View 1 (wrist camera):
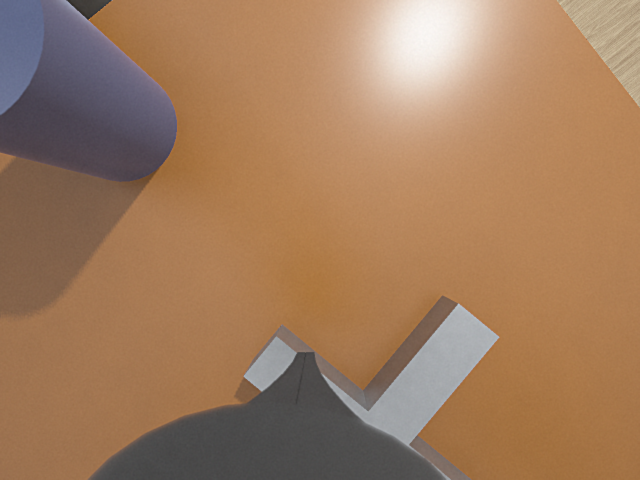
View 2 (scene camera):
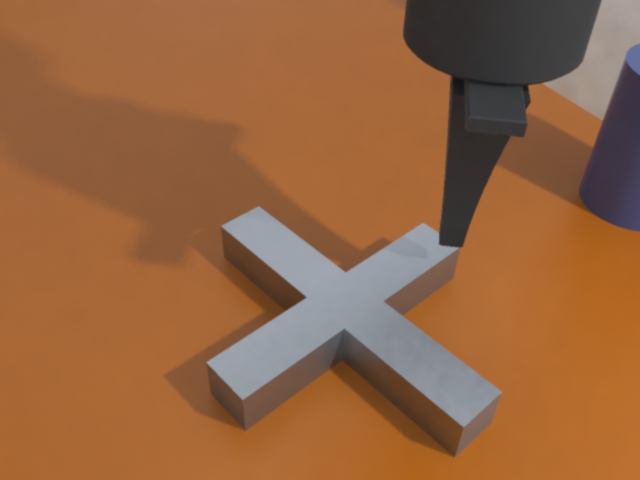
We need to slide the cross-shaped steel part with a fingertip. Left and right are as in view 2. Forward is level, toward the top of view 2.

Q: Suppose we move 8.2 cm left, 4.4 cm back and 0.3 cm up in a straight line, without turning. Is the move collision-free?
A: Yes
